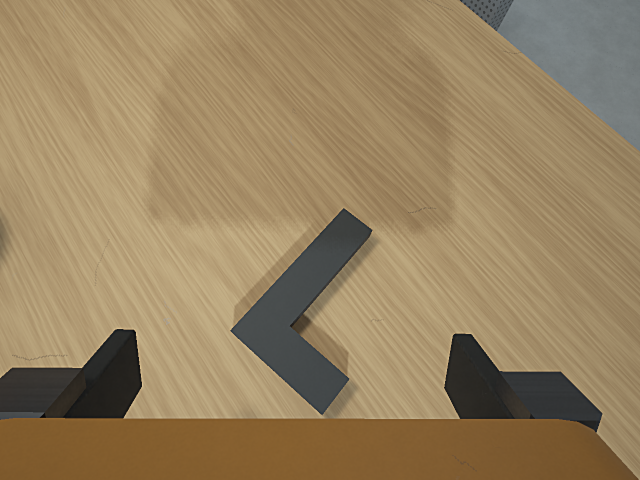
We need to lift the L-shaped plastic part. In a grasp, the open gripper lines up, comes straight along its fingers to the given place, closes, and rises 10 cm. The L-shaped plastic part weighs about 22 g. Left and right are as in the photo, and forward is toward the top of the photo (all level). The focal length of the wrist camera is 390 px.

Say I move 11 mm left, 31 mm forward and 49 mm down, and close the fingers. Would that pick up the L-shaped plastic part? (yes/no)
no

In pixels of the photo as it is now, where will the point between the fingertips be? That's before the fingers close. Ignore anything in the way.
(275, 300)

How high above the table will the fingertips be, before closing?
14 mm
